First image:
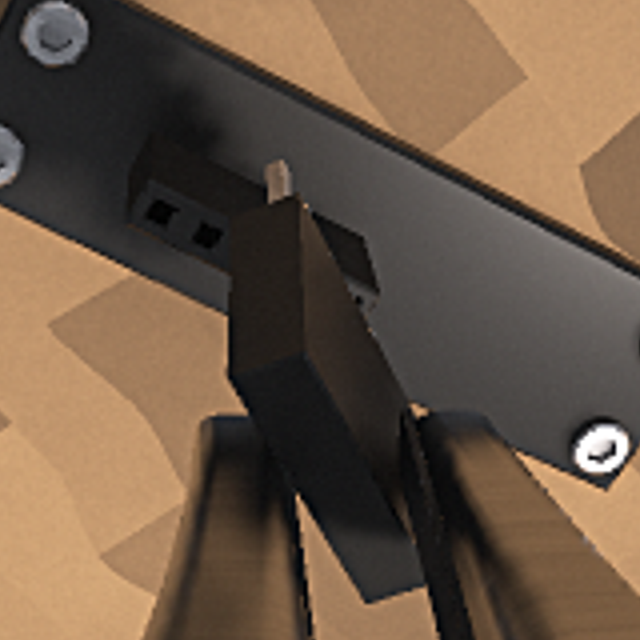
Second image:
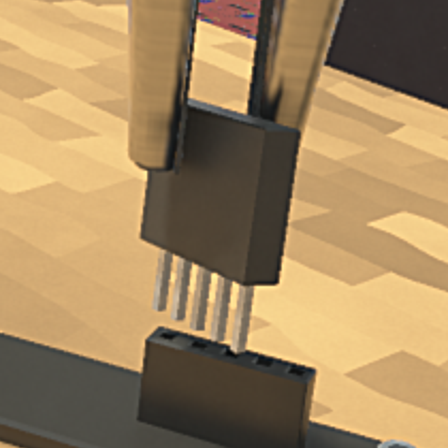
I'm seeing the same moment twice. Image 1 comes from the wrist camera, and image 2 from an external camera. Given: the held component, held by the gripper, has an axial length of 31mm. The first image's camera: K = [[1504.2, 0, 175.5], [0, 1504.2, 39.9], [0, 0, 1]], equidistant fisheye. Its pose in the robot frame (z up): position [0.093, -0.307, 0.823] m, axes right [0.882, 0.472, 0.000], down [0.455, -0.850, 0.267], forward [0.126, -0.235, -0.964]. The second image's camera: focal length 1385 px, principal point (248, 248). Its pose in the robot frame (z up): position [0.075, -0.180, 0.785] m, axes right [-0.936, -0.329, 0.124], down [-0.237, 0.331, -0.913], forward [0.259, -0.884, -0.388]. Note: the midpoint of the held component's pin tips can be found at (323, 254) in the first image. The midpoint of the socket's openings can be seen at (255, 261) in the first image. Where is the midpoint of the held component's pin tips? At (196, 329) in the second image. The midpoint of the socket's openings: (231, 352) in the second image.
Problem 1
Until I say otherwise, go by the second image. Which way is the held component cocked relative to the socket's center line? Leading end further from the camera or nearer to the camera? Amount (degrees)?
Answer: nearer, 11°
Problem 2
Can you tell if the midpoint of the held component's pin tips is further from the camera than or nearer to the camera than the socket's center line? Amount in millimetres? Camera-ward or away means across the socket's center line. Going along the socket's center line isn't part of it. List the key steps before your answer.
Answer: The second image: leading end at (196, 329), socket at (231, 352)
The first image: leading end at (323, 254), socket at (255, 261)
Let g be the gap along the axis, d the offset away from the second image's camera, and s the offset to the right in the second image
s ≈ -5.4 mm
In the second image it looks 2.6 mm out along the axis: 0.89 g + 0.46 d + 0.01 s = 2.6
In the first image it looks 0.2 mm out along the axis: 0.41 g + 0.87 d - 0.28 s = 0.2
Solving: g = 5.0 mm, d = -3.9 mm
Final answer: nearer, 3.9 mm
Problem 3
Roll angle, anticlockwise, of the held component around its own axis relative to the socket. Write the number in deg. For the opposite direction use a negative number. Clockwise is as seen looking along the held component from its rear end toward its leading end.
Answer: -36
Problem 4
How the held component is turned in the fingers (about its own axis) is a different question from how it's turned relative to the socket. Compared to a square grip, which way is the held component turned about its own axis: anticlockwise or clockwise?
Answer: anticlockwise
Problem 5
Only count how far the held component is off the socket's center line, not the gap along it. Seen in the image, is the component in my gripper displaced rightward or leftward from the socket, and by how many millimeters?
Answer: Leftward, 5.4 mm
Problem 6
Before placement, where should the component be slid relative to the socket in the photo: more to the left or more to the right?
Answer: It should be slid more to the right.
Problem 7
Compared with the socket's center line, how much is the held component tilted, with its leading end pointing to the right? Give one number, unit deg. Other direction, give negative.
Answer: -1
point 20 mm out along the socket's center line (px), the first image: (266, 358)
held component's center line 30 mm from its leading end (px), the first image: (337, 477)
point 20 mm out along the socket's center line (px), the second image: (247, 227)
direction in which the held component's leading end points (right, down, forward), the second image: [-0.14, 0.97, 0.20]
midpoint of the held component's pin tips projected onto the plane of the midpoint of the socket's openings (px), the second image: (193, 360)
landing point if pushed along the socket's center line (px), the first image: (318, 233)
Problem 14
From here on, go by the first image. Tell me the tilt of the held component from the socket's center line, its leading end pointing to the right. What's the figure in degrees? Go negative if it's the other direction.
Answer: 4
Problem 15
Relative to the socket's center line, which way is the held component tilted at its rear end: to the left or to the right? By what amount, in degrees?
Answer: left, 4°
